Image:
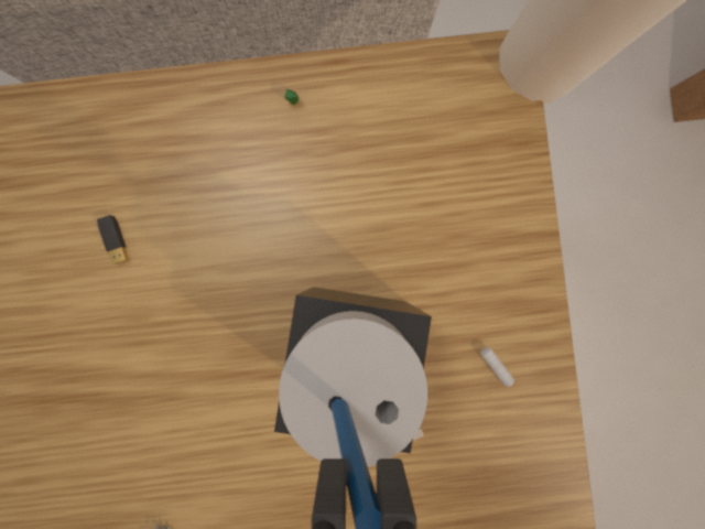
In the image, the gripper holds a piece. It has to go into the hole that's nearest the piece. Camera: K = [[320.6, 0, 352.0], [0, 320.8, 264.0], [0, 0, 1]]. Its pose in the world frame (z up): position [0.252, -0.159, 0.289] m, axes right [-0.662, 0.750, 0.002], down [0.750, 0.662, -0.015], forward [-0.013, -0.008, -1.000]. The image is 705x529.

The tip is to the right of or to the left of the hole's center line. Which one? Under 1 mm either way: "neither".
right

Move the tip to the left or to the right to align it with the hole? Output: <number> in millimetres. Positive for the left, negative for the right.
1.8

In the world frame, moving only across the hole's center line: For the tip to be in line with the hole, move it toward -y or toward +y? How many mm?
-y, 1.5 mm

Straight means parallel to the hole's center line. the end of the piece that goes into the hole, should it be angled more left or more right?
right

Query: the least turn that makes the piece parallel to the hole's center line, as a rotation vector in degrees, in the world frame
[10, 3, 0]

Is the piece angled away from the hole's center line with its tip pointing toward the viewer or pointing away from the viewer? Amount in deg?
toward, 3 degrees

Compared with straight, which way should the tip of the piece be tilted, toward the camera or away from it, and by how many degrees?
Away from the camera, 3°

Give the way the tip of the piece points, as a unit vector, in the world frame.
[0.05, -0.17, -0.98]
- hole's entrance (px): (336,404)
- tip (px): (339,406)
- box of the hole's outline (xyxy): [327, 395, 345, 413]
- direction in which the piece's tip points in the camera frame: [-0.17, -0.06, 0.98]
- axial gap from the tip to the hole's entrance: 2.0 mm
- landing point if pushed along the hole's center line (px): (339,405)
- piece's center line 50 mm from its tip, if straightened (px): (334,467)
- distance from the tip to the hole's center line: 1.8 mm
